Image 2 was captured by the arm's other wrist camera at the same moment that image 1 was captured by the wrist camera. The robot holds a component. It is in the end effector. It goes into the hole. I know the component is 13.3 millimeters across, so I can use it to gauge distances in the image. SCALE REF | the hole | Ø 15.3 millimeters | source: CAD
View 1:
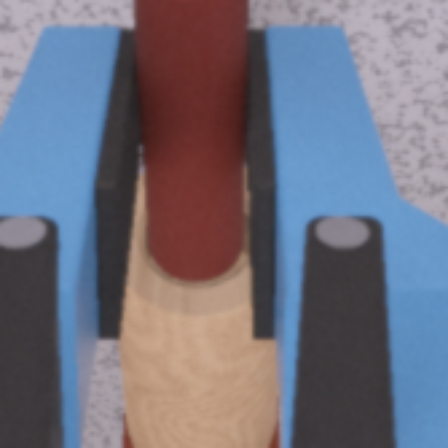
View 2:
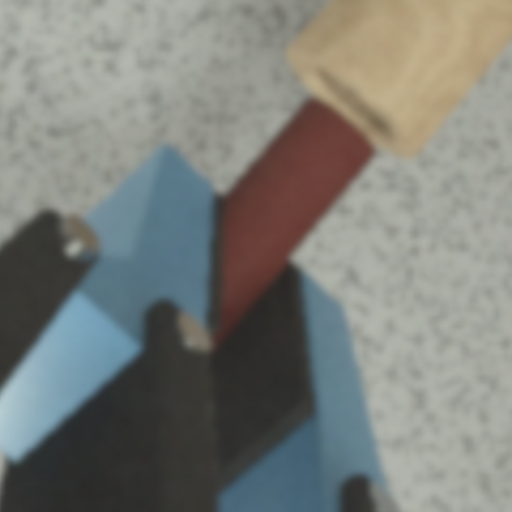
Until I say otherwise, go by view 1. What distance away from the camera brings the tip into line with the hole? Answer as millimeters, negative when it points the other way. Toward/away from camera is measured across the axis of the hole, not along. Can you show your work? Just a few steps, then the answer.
View 1: tip at (196, 237), hole at (198, 230)
View 2: tip at (342, 125), hole at (349, 104)
Let g be the gap along the axis, d the offset away from view 1's camera, and s the offset to the right in view 1
s ≈ -0.3 mm
In view 1 it looks -0.8 mm out along the axis: 0.54 g + 0.84 d = -0.8
In view 2 it looks 3.1 mm out along the axis: 0.98 g + 0.21 d - 0.06 s = 3.1
Solving: g = 3.9 mm, d = -3.4 mm
=> 3.4
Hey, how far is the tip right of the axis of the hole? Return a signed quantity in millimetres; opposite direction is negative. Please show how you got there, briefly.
Tip at (196, 237), hole at (198, 230)
Gap along the axis ≈ 3.8 mm
Pushed straight in, it lands at (196, 253)
Its miss has a component of 2.2 px left
Scale that way ≈ 7.15 px/mm
Offset = 2.2 / 7.15 = 0.3 mm
=> -0.3
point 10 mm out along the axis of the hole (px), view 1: (197, 188)
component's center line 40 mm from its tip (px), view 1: (191, 42)
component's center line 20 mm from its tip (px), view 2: (254, 228)
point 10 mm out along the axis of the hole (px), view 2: (307, 153)
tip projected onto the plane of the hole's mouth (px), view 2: (358, 106)
